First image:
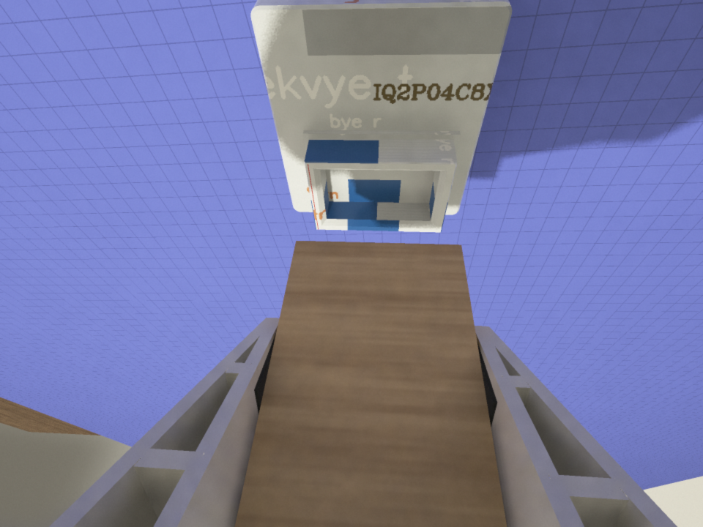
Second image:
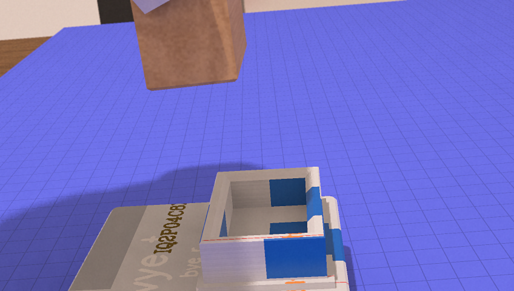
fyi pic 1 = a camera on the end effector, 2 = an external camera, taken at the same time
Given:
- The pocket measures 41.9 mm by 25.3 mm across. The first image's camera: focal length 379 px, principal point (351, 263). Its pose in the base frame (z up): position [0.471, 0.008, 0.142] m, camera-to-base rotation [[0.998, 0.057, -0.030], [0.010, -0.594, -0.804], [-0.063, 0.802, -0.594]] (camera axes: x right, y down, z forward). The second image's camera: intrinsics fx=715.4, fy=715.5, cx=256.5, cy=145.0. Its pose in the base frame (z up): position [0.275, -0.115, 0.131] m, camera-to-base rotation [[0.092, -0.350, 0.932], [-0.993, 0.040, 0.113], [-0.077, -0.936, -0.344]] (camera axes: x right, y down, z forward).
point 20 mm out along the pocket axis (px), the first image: (377, 241)
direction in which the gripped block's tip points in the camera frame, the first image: [0.06, -0.77, 0.63]
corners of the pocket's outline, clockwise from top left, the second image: (229, 176), (304, 172), (307, 229), (217, 233)
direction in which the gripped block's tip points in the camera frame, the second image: [0.13, 0.93, 0.34]
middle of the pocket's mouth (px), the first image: (378, 200)
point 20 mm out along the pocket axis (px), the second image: (260, 139)
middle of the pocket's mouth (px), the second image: (265, 200)

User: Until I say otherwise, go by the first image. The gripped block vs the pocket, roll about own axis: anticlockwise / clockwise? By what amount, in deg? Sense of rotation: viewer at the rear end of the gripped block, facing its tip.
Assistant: 0°
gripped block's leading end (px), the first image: (376, 270)
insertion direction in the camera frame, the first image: [0.06, -0.80, 0.59]

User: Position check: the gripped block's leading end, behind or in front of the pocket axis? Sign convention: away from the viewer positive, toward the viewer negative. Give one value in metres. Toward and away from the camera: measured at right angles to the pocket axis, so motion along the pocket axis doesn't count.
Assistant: -0.015

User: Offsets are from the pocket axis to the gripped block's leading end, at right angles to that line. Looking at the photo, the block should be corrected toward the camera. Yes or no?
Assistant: No
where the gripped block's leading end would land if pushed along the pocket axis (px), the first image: (379, 167)
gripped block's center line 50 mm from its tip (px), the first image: (370, 475)
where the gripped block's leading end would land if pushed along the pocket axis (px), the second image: (216, 202)
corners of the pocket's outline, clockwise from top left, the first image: (319, 173), (440, 174), (430, 224), (326, 222)
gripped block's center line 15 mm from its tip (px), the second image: (193, 16)
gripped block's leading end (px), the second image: (201, 68)

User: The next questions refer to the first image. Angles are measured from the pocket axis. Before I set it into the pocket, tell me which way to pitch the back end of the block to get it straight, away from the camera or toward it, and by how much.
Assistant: Away from the camera by 3°

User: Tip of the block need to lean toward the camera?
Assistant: Yes
